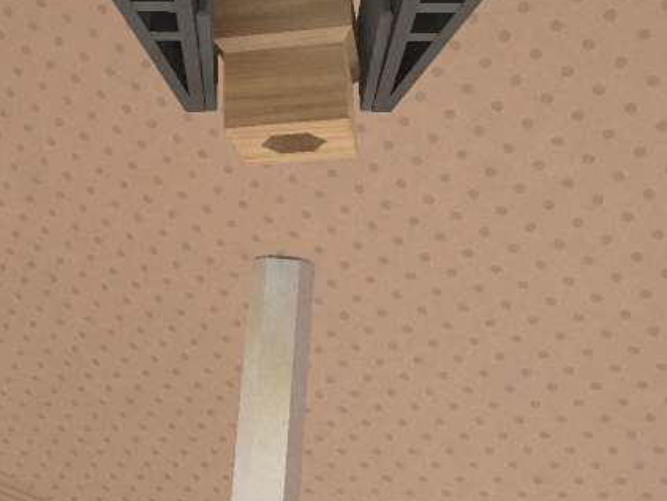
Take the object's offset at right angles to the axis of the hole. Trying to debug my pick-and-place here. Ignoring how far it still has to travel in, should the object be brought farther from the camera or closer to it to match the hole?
Closer
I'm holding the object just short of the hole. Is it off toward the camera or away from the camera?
It's off away from the camera.
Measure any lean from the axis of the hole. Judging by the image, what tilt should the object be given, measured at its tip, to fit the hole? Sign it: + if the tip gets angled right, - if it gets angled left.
-6°
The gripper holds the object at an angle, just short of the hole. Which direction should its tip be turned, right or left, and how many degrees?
Left, 6 degrees
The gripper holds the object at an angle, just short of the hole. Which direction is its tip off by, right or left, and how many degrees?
Right, 6 degrees
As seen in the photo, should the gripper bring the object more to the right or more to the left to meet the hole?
It should bring it more to the right.
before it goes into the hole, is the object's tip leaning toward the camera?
yes
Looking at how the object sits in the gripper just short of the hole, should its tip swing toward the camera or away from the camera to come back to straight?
Its tip should swing 6° away from the camera.
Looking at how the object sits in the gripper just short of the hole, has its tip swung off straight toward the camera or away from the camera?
Its tip has swung 6° toward the camera.
